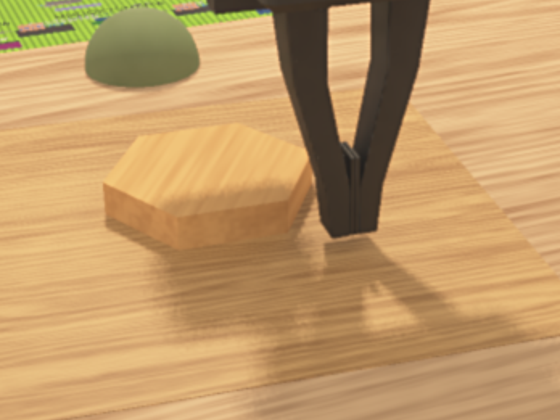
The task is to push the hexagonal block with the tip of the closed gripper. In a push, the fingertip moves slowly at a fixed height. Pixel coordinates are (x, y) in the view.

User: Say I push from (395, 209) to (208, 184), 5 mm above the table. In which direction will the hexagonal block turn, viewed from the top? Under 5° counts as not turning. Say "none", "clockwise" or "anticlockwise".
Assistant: none
